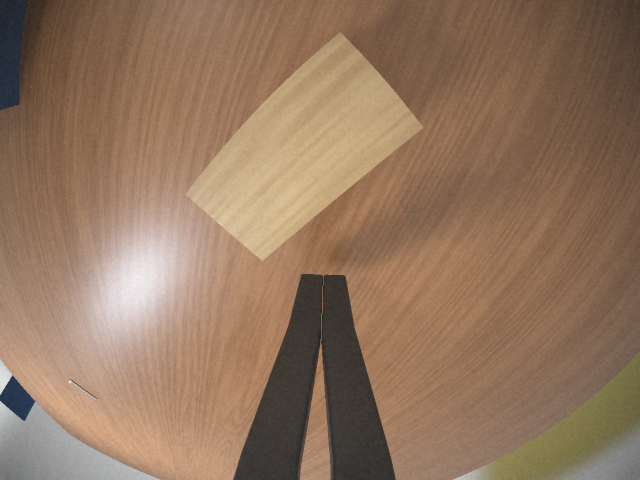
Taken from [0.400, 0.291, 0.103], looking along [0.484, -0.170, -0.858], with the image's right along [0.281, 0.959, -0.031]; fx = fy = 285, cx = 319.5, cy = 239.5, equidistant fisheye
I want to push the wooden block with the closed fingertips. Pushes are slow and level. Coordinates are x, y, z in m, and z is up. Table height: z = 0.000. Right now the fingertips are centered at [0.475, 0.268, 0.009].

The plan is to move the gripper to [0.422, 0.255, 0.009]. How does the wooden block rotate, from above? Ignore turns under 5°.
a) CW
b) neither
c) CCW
a

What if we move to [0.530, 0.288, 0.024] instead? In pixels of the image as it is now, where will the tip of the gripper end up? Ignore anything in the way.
[389, 372]

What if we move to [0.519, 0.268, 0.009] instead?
[345, 345]

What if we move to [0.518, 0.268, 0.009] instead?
[345, 344]
